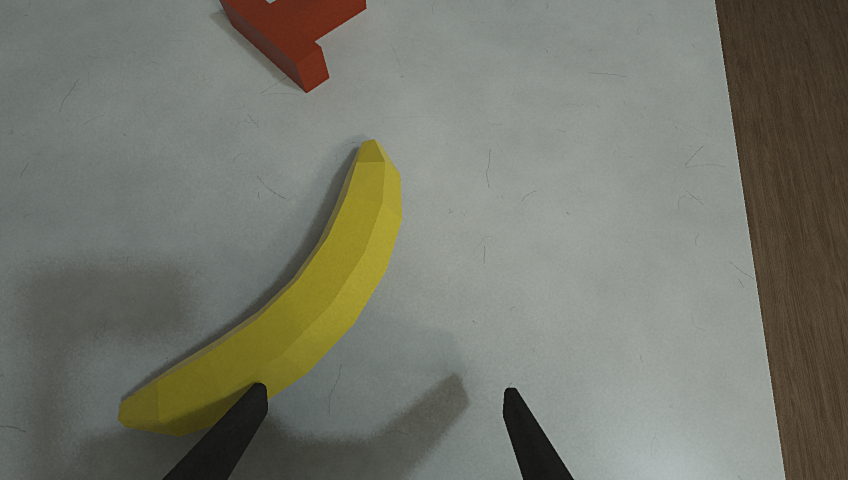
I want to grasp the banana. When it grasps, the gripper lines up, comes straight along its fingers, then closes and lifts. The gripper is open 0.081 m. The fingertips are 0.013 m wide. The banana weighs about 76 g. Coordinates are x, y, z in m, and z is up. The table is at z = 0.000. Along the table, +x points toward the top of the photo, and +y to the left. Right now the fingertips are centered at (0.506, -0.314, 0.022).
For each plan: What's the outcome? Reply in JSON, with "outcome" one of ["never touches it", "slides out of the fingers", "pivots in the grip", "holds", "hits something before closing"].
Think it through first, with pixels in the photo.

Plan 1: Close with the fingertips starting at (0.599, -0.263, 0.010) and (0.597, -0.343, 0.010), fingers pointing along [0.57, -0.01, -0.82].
Open fingertips: (284, 182) and (459, 186)
Their height above the table: 0.010 m
Way in: clear.
The fingers overlap it by 0.025 m from their tips.
Width at the pads: 0.027 m
Once gripped, the pads press on it about 10° from head-on.
Weight: about 76 g
Center of mass: (307, 289)
The pads can hold that.
Answer: {"outcome": "holds"}
